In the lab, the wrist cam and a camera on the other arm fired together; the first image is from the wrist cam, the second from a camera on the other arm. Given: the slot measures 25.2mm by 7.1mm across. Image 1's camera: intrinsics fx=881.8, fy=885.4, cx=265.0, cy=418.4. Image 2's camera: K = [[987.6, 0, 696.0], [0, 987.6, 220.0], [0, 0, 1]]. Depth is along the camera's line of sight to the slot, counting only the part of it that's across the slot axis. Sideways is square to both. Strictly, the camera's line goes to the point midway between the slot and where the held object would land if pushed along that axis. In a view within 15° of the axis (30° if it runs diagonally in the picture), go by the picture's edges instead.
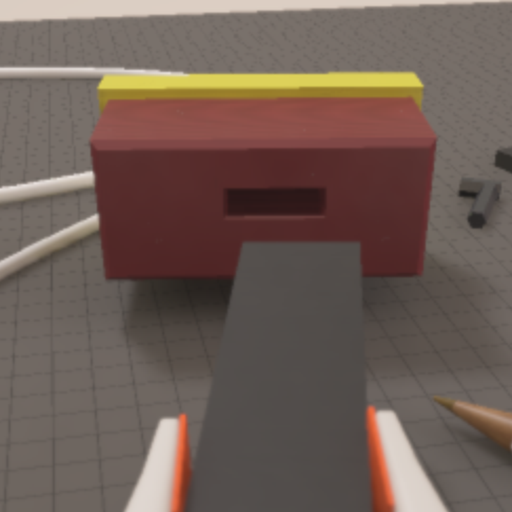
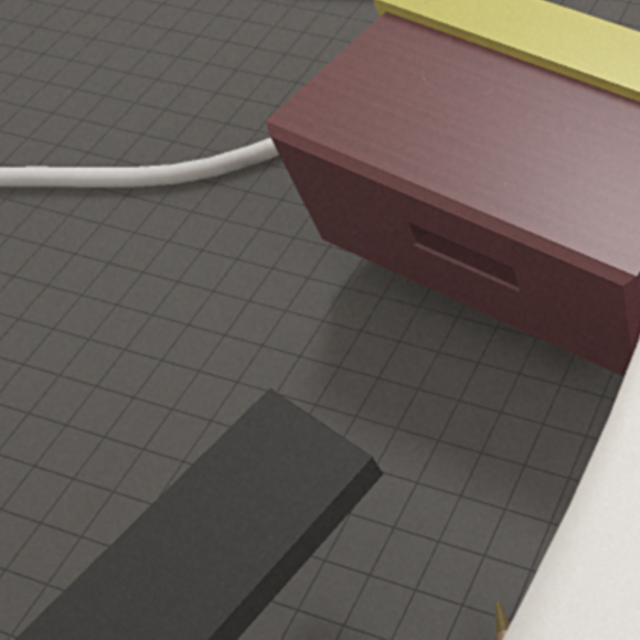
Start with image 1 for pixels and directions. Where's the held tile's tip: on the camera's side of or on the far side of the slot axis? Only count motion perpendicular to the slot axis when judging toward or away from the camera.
Camera's side
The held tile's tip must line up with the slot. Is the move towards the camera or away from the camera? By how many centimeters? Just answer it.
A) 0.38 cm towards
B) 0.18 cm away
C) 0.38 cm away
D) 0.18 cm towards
C
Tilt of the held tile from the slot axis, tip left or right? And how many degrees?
Right, 5°
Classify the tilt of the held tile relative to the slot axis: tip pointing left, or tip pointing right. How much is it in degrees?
Right, 5°
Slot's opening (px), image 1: (274, 203)
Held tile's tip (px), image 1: (301, 256)
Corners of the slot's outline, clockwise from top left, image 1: (225, 190), (324, 189), (323, 216), (226, 217)
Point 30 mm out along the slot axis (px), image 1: (279, 251)
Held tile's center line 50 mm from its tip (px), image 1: (290, 382)
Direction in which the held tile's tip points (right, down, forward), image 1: [0.07, -0.57, 0.82]
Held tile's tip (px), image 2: (326, 430)
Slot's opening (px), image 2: (461, 255)
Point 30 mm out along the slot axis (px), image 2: (363, 373)
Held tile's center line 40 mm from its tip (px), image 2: (129, 638)
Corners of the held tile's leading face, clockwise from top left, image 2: (270, 387), (372, 456), (384, 473), (284, 405)
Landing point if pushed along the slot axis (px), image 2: (474, 250)
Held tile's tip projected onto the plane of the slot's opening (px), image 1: (291, 186)
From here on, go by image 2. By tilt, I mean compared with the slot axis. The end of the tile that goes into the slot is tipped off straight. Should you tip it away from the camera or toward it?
away
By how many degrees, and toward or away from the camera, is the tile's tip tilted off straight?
3 degrees, toward the camera.
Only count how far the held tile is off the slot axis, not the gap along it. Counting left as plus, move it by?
1.2 mm
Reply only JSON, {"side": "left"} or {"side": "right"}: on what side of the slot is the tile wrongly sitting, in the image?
{"side": "right"}
